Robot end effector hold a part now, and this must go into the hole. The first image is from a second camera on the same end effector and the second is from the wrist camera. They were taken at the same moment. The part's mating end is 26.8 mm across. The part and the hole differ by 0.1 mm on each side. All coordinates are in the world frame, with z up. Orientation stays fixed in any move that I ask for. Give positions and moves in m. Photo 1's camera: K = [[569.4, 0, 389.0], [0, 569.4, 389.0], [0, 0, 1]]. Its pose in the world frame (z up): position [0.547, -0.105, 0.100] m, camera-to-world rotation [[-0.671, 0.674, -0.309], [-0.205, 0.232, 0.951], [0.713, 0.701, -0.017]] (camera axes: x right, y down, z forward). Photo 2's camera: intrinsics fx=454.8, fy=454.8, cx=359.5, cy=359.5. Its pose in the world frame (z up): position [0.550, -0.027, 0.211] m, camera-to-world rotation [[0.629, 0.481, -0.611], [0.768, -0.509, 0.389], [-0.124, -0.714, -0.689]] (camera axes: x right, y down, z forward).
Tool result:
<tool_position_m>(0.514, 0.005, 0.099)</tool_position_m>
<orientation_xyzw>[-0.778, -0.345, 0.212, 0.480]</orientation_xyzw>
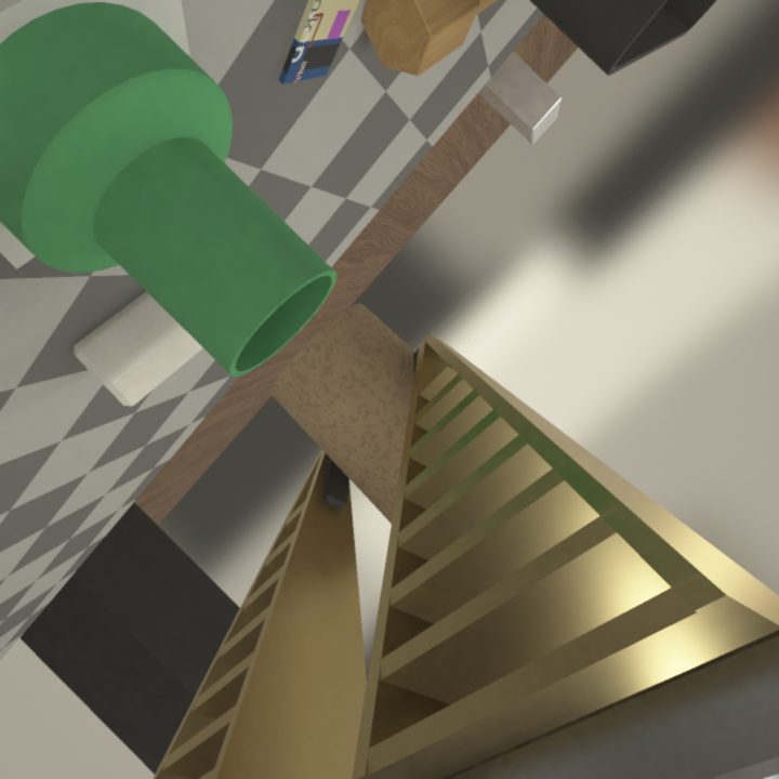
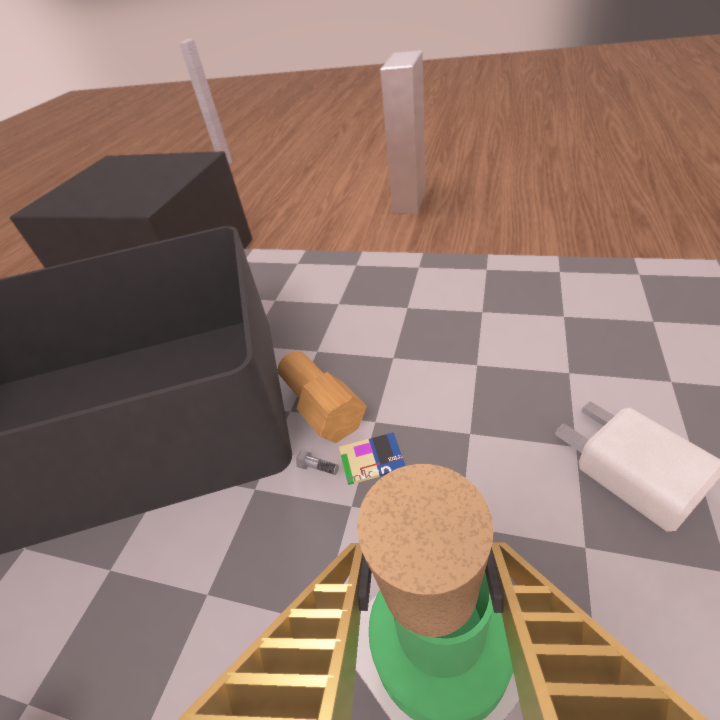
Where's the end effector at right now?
(0.514, 0.005, 0.099)

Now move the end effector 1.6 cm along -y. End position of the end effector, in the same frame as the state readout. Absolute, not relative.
(0.514, -0.011, 0.099)
